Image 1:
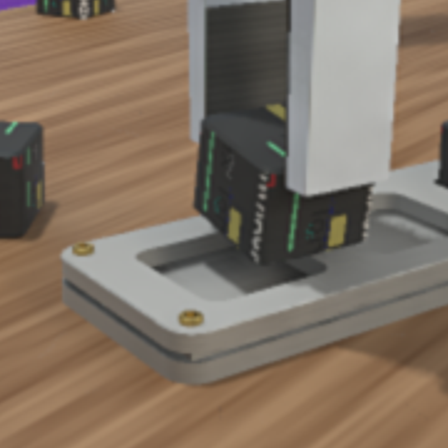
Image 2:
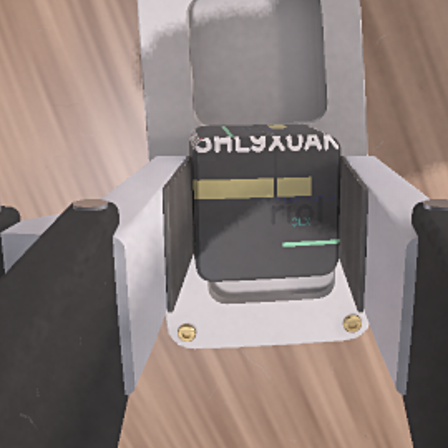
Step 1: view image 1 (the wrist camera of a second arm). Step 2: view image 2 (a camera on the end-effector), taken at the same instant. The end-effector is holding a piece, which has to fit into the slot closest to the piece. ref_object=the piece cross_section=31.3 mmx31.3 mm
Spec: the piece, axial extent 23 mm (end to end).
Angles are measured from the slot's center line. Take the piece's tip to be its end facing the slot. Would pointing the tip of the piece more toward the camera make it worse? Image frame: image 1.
No
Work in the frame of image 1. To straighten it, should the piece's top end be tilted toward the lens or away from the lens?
Away from the lens, 8 degrees.
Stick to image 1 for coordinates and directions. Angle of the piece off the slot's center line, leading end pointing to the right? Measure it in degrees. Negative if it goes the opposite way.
-5
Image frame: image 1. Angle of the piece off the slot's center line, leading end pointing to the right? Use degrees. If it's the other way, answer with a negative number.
-5
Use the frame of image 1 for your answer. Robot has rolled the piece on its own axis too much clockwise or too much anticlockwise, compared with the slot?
clockwise
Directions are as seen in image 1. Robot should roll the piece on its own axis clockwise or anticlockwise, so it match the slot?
anticlockwise
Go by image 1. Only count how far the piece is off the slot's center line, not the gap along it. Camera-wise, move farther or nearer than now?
Nearer
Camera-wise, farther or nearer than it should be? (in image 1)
Farther
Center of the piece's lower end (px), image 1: (278, 224)
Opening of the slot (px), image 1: (230, 261)
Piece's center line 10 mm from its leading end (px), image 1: (282, 185)
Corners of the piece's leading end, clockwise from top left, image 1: (192, 207), (295, 187), (366, 241), (259, 267)
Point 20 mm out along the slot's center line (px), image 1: (231, 176)
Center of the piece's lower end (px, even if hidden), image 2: (253, 187)
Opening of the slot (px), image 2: (268, 241)
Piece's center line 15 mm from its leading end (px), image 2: (262, 201)
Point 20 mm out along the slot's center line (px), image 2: (269, 267)
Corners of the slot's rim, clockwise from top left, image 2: (198, 182), (330, 174), (335, 297), (209, 304)
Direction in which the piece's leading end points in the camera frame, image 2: [-0.16, -0.12, 0.98]
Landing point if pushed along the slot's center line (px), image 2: (253, 183)
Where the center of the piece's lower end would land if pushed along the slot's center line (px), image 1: (277, 243)
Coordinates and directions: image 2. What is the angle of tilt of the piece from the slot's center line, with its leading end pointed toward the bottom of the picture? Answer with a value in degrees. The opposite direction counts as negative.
0
